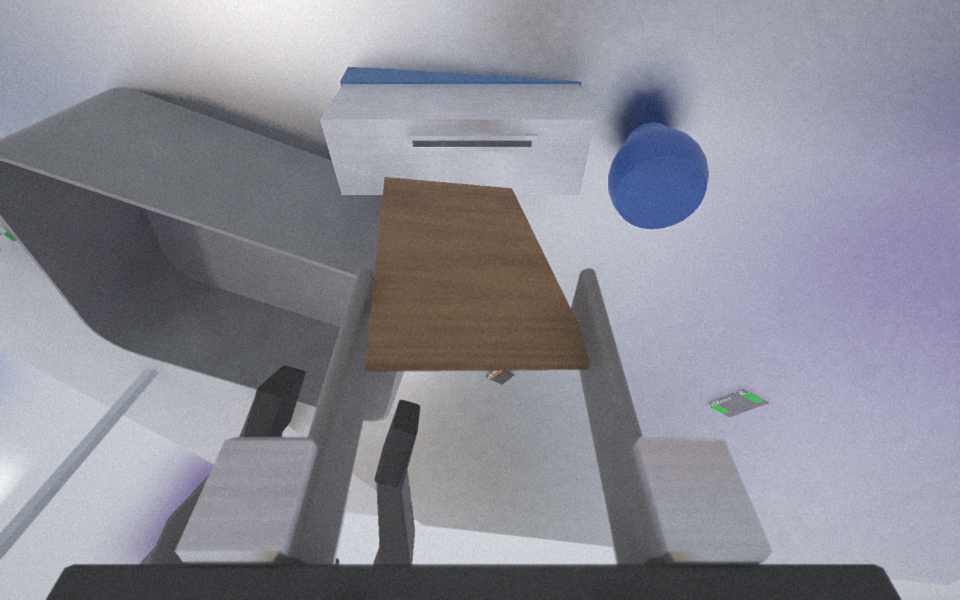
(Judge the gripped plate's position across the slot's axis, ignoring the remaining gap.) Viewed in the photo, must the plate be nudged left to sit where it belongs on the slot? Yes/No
No

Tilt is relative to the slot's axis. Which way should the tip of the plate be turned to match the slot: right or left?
Right

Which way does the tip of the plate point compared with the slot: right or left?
Left

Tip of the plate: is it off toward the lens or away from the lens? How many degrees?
Away from the lens, 8°

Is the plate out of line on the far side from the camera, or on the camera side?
On the far side from the camera, 6.0 mm.

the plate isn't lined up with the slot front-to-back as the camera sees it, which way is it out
back, away from the camera

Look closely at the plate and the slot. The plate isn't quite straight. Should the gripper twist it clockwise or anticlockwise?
anticlockwise

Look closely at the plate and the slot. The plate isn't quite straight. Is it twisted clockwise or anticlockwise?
clockwise

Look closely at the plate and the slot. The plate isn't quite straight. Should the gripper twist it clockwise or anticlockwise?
anticlockwise

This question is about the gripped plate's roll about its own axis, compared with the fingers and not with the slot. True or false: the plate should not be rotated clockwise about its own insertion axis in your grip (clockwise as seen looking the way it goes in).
True

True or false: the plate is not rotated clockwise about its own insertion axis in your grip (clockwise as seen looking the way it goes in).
False
